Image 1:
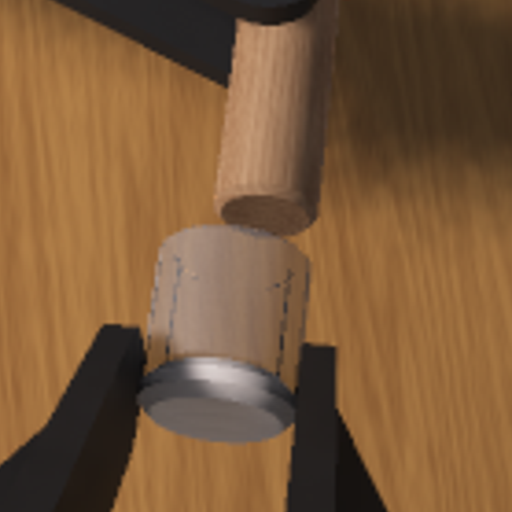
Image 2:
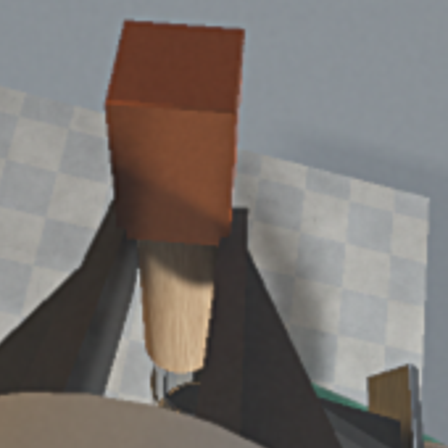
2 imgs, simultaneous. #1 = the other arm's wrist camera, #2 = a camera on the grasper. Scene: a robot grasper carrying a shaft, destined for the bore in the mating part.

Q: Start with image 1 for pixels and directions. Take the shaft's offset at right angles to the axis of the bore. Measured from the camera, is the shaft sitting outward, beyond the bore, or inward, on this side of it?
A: Outward

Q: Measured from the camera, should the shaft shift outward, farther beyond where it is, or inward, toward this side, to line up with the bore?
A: Inward

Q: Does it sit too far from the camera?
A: Yes.

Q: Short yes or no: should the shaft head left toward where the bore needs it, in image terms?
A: Yes

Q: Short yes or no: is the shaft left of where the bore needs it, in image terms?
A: No

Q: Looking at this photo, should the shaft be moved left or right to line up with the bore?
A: It should be moved left.
